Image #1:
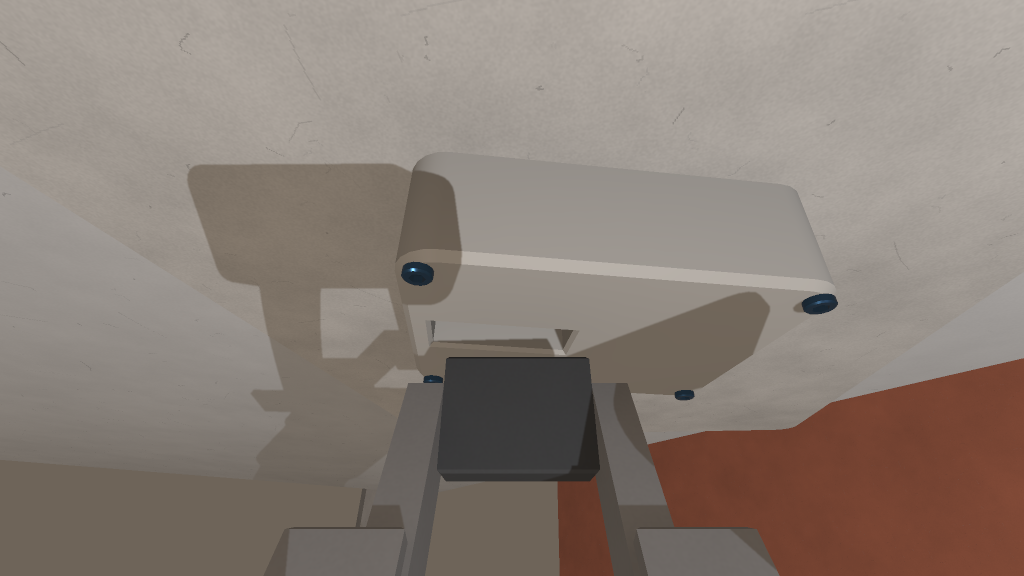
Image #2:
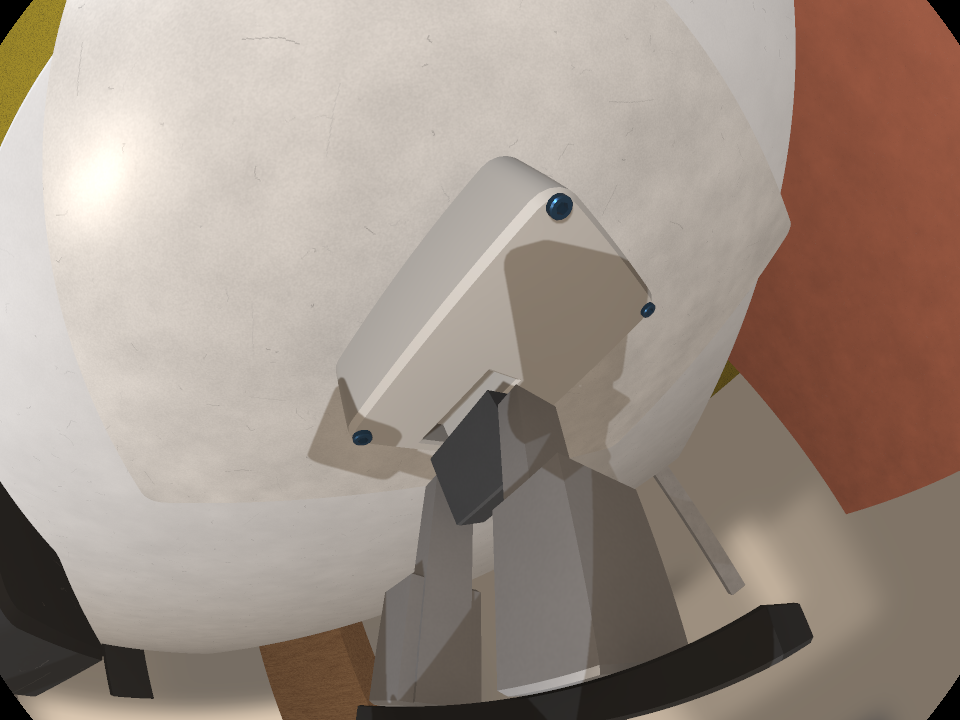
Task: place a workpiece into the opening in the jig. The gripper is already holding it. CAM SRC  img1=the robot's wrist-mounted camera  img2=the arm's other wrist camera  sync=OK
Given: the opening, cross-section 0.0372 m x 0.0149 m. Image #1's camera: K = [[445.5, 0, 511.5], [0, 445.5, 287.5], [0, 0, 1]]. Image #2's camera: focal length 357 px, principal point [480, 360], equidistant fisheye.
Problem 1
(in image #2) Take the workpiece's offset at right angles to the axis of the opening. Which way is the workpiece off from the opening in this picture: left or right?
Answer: left
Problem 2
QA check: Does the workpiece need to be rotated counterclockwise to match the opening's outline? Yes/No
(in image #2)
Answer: No
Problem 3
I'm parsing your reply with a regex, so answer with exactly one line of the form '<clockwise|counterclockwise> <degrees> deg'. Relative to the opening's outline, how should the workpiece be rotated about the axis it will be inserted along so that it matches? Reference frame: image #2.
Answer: clockwise 6 deg
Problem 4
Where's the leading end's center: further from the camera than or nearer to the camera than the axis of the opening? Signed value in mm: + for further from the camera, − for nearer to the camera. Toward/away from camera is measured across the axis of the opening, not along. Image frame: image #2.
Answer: -9
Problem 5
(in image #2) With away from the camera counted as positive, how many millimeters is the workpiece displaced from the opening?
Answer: -9 mm
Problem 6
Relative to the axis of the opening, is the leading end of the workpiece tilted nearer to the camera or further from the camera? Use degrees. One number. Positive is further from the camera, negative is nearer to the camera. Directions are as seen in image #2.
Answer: 2
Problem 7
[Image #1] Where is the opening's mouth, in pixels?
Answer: [500, 338]
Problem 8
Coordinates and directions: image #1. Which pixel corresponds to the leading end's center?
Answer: [517, 365]
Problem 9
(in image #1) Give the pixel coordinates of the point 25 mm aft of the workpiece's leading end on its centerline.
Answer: [518, 475]
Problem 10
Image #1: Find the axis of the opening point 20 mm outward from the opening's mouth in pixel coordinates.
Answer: [497, 413]
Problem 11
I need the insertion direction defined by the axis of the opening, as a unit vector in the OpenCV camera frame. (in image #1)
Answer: [0.02, -0.86, 0.51]
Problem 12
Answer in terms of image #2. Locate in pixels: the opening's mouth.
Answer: [468, 412]
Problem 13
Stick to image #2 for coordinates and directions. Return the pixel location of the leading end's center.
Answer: [469, 427]
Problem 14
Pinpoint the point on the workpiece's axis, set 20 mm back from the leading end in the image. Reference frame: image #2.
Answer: [495, 481]
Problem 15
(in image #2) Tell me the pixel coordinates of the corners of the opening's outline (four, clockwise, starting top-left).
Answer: [489, 371], [517, 381], [452, 444], [422, 441]
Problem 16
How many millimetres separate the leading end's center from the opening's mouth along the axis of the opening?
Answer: 10 mm
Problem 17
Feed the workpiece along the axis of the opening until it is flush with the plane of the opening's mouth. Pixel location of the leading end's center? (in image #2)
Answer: [457, 401]
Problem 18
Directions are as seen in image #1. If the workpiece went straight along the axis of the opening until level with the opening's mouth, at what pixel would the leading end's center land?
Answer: [518, 325]
